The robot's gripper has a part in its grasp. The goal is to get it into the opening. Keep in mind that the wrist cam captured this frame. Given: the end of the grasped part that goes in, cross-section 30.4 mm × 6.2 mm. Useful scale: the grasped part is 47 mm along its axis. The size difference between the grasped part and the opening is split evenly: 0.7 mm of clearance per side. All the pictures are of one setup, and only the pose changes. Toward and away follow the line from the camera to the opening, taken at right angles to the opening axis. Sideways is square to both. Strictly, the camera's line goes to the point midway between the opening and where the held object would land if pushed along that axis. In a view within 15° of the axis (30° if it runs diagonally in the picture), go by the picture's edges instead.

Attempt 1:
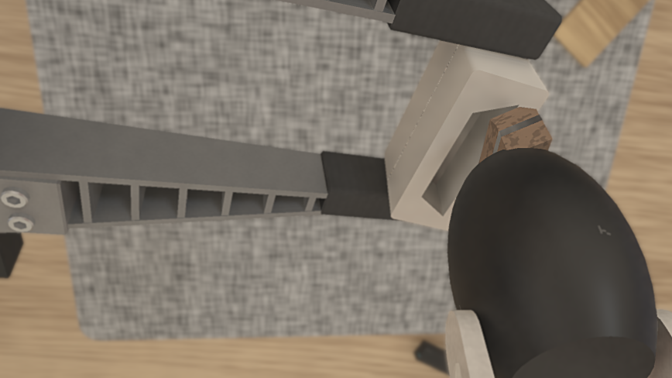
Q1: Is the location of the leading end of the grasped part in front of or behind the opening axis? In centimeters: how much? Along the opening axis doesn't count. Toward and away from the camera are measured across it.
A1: 0.06 cm in front

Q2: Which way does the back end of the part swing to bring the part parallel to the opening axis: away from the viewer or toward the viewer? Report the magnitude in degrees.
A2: 0°
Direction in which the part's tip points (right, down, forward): [0.01, -0.67, 0.74]

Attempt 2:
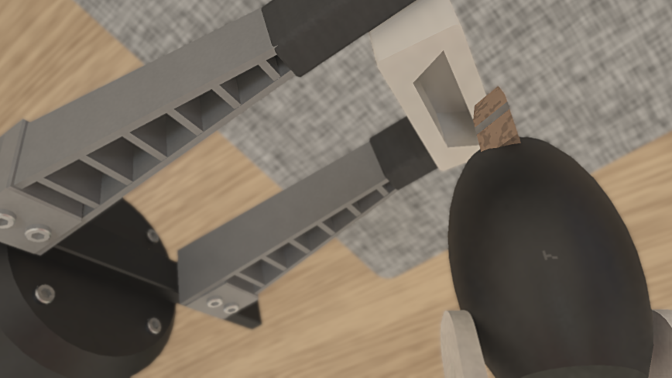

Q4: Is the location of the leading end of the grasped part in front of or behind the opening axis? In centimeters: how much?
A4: 0.01 cm in front

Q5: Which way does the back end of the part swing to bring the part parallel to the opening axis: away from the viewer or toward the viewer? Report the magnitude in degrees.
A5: 4° away
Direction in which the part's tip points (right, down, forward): [0.00, -0.80, 0.60]

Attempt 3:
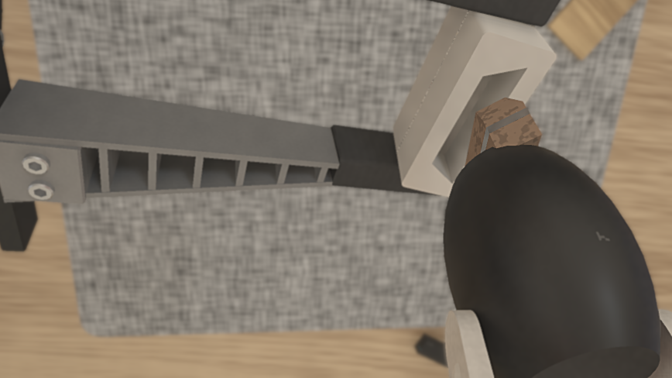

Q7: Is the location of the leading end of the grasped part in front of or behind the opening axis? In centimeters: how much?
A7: 0.21 cm in front

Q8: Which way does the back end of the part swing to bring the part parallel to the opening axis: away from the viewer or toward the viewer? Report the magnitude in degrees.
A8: 6° toward
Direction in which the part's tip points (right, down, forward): [-0.08, -0.72, 0.69]

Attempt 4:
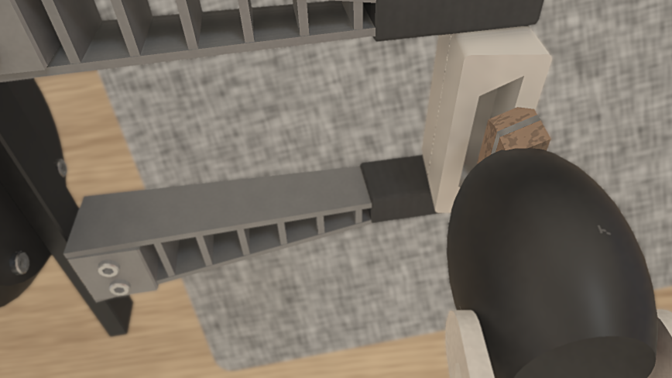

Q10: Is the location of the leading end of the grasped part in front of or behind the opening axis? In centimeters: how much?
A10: 0.00 cm

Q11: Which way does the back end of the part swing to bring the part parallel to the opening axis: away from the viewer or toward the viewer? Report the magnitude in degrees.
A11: 0°
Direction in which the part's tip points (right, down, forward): [0.00, -0.67, 0.74]
